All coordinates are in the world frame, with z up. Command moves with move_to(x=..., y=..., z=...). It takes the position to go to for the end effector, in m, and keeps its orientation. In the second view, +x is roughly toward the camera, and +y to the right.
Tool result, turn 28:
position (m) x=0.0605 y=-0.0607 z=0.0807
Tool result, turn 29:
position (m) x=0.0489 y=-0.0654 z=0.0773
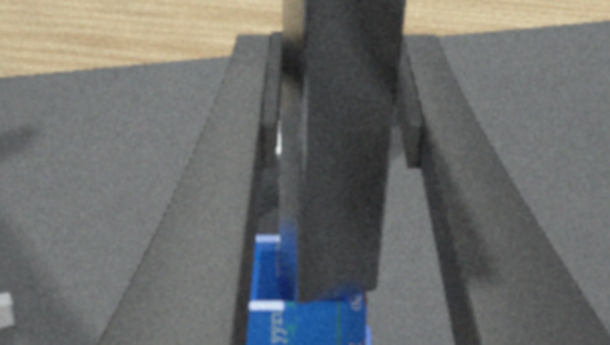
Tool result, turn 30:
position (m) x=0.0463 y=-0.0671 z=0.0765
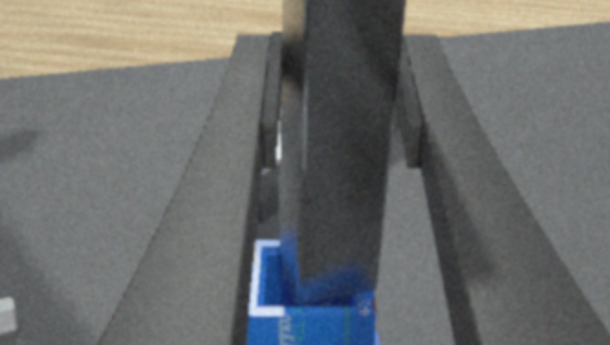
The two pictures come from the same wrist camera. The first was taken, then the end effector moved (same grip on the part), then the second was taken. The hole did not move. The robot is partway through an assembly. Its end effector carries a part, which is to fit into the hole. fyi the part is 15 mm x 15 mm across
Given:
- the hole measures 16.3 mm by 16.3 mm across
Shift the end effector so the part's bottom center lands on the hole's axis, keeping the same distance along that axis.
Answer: move_to(x=0.0468, y=-0.0701, z=0.0765)

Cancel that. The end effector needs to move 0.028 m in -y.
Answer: move_to(x=0.0463, y=-0.0951, z=0.0765)
